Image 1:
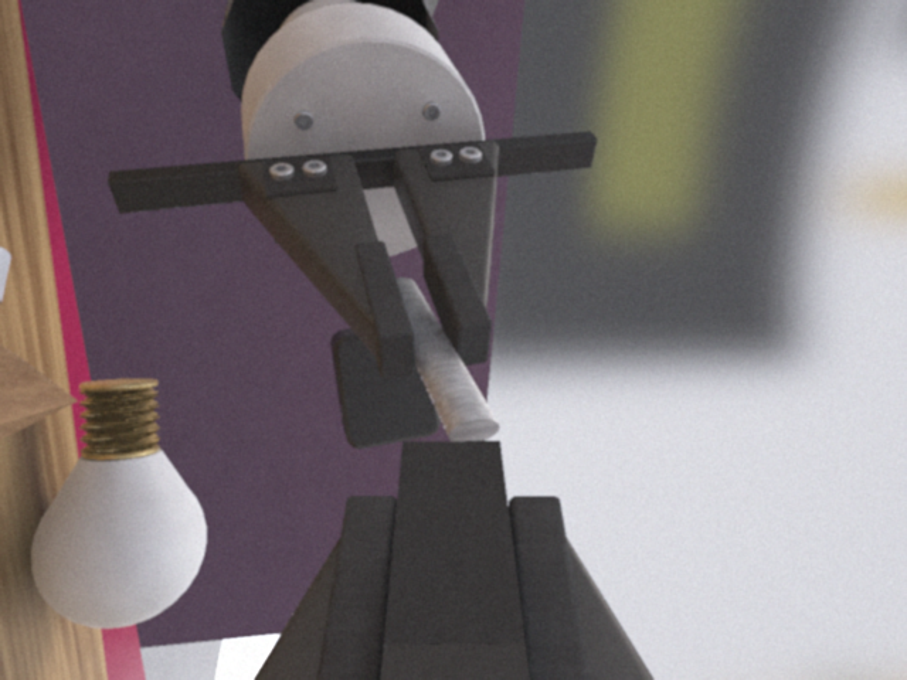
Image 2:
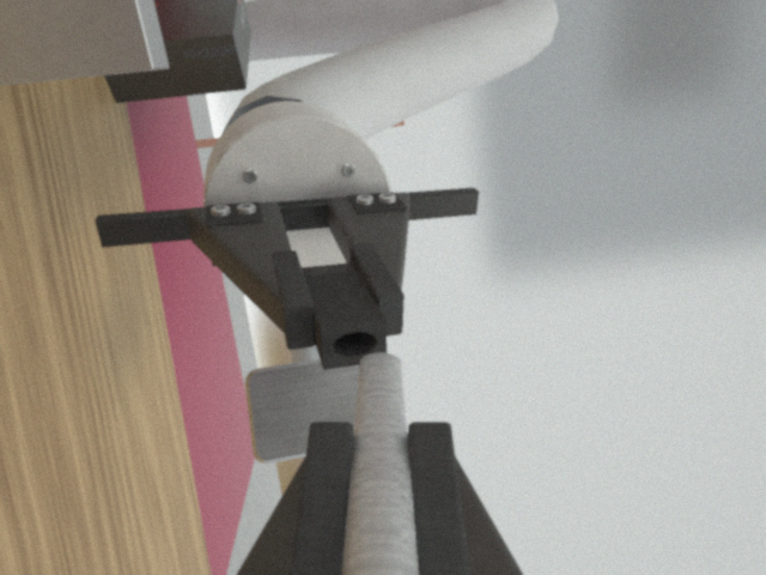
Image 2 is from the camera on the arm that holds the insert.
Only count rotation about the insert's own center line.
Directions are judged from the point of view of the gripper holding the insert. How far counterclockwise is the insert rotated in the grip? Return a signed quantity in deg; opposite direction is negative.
0.0

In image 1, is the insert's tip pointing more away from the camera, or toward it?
toward
